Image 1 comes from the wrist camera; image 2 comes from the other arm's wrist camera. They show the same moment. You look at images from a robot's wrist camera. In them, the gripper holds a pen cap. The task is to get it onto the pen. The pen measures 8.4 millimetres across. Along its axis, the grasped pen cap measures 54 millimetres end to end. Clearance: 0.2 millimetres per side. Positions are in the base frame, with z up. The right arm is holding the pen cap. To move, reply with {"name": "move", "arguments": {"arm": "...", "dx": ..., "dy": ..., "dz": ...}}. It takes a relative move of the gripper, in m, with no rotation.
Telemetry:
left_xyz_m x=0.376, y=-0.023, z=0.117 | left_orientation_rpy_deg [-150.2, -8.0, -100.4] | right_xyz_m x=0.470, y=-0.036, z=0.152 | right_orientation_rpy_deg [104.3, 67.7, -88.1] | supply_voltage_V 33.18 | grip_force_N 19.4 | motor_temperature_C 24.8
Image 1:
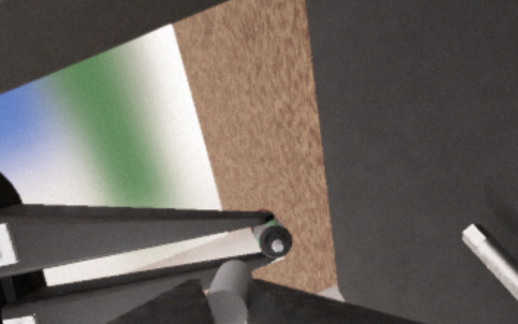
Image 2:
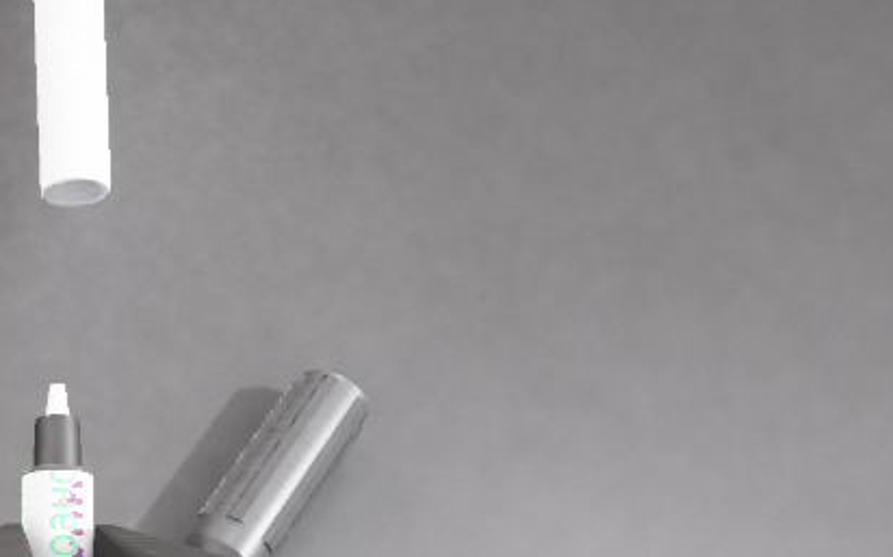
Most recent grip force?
19.4 N

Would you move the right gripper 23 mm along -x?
{"name": "move", "arguments": {"arm": "right", "dx": -0.023, "dy": 0.000, "dz": 0.000}}
